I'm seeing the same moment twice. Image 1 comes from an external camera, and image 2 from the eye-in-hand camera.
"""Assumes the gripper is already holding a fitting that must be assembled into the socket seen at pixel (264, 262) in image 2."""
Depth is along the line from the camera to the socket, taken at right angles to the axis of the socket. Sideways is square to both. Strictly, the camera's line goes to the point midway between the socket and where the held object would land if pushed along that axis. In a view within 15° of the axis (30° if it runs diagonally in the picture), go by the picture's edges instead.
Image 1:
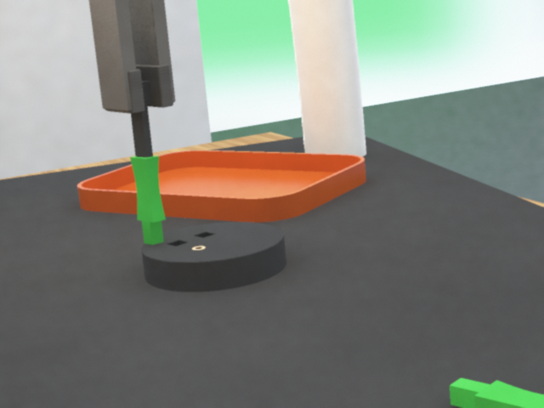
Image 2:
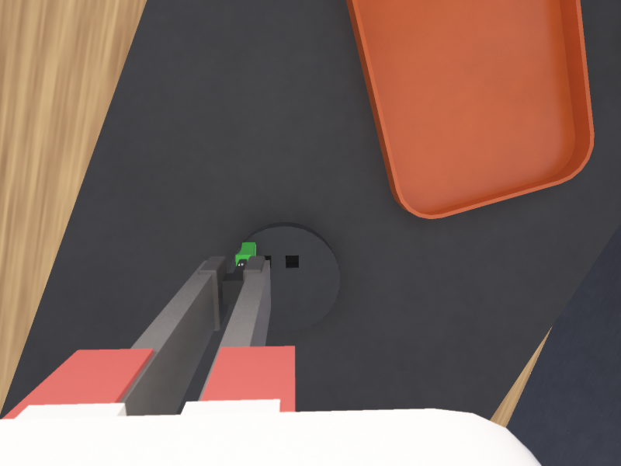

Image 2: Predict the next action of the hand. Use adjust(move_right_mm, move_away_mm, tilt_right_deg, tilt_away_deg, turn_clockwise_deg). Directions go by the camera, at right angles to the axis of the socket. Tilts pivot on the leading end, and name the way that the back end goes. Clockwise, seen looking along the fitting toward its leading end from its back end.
adjust(11.0, 4.9, -1, 3, 0)
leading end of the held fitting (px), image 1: (153, 242)
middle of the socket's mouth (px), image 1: (177, 243)
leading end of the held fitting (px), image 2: (250, 249)
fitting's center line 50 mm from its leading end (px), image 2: (242, 271)
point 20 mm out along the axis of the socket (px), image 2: (261, 271)
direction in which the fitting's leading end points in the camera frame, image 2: [-0.07, -0.18, 0.98]
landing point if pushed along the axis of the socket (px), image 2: (250, 249)
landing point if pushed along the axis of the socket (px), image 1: (154, 244)
